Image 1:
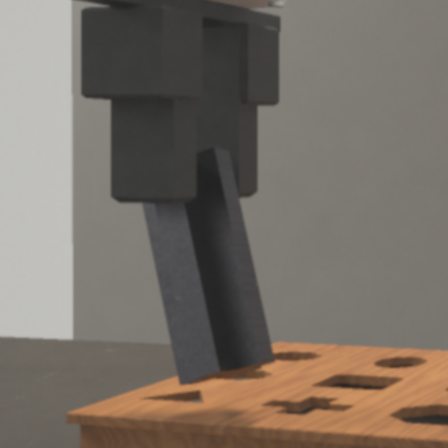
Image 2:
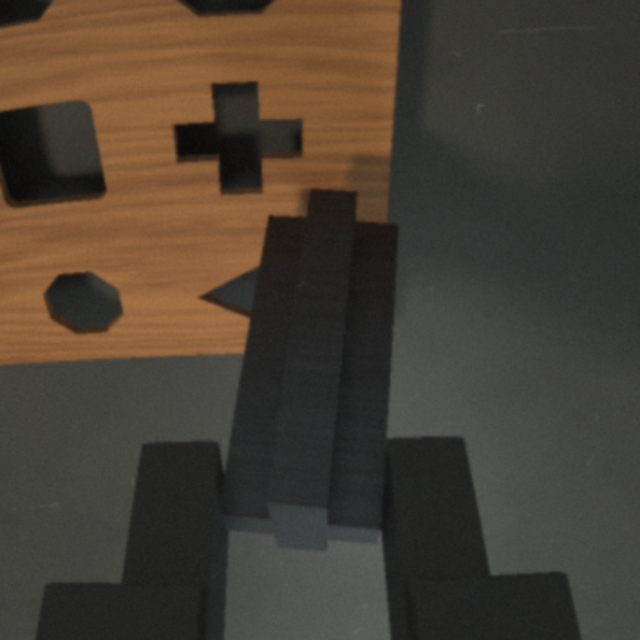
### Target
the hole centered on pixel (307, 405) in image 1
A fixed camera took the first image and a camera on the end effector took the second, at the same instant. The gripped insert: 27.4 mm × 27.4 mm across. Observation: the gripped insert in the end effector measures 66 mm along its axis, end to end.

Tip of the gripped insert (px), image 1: (227, 373)
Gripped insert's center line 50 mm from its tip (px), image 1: (193, 212)
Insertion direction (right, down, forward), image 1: [0.00, 1.00, 0.03]
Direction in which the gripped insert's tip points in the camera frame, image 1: [0.24, 0.96, -0.17]
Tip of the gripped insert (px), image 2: (333, 232)
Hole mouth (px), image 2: (238, 140)
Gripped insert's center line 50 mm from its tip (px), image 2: (309, 445)
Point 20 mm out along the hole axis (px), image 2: (231, 183)
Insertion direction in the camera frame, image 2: [-0.03, -0.79, 0.62]
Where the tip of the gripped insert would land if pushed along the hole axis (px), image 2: (330, 204)
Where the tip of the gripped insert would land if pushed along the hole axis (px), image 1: (227, 414)
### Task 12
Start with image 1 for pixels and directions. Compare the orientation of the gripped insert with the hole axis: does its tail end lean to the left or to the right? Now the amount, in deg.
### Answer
Left, 12°
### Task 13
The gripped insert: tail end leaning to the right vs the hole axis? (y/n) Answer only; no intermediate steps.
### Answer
No
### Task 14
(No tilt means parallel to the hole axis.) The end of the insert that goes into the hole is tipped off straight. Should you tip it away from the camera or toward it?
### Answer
away
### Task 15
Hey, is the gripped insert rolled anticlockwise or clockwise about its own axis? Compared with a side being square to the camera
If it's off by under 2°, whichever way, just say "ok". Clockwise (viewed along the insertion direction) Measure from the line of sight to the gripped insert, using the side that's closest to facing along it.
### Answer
Clockwise
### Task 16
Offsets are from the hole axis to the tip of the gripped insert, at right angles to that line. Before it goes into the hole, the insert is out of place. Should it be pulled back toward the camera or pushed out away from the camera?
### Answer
Pushed out
